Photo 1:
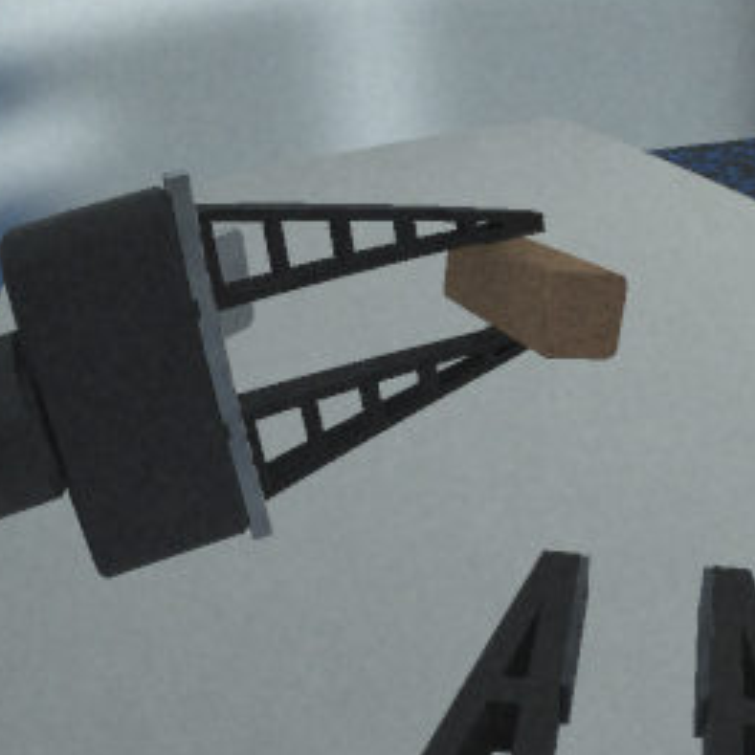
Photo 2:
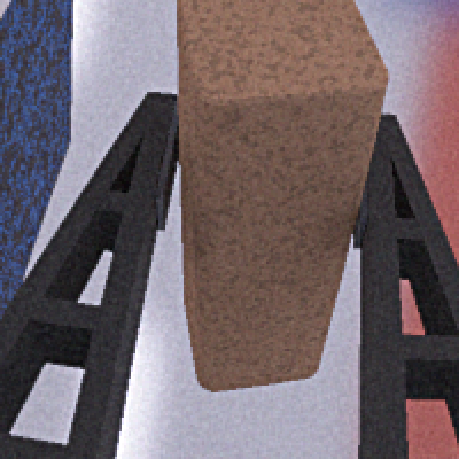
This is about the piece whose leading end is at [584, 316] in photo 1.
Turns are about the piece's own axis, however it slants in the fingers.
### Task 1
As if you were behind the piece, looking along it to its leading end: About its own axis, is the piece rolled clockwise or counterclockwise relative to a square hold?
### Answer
Counterclockwise

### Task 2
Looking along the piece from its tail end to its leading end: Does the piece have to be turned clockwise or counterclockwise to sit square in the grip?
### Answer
Clockwise
